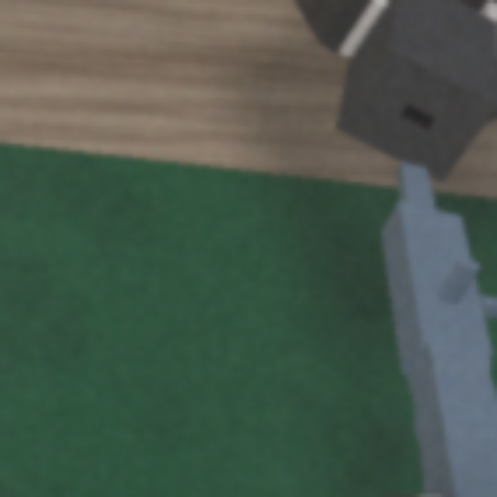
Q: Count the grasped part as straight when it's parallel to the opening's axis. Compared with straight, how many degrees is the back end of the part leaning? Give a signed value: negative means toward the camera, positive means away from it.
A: +3°

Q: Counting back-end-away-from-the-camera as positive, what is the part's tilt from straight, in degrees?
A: 3 degrees

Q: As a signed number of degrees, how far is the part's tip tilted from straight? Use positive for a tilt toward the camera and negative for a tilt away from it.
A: +3°

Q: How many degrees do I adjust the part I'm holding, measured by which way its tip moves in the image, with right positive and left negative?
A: 10°
